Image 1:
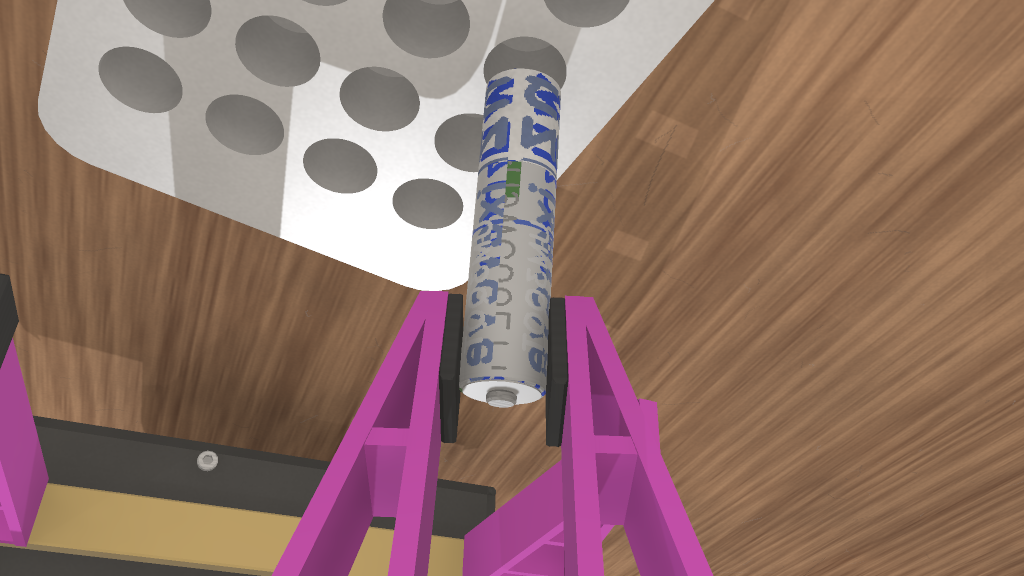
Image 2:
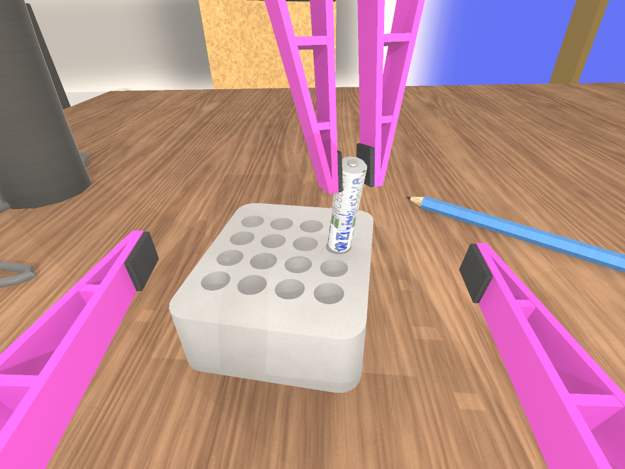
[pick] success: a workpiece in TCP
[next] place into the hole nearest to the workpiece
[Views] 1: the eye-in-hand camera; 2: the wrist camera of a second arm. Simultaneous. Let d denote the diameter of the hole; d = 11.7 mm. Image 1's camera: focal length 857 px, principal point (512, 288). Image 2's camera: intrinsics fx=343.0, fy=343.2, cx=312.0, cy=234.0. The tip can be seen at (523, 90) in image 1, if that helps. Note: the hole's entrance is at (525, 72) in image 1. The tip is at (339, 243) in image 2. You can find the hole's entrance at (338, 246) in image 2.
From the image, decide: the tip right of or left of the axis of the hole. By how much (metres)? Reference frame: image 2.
0.0004 m right
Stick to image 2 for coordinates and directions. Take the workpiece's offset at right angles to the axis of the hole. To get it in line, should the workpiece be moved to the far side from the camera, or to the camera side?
To the far side from the camera, 1.0 mm.
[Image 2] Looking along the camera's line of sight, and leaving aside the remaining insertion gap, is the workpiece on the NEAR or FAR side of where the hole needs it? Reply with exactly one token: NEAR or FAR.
NEAR
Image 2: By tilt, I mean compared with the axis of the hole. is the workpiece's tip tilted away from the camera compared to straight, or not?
yes
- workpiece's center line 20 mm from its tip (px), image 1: (514, 216)
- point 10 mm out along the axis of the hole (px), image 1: (522, 118)
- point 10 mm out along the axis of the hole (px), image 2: (338, 228)
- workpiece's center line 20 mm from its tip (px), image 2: (344, 212)
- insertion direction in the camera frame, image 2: [0.02, 0.83, 0.55]
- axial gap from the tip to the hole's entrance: 0.0026 m
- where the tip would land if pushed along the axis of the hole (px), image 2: (339, 247)
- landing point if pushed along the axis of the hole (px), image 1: (524, 78)
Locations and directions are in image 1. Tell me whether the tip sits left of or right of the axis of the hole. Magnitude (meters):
0.0001 m left
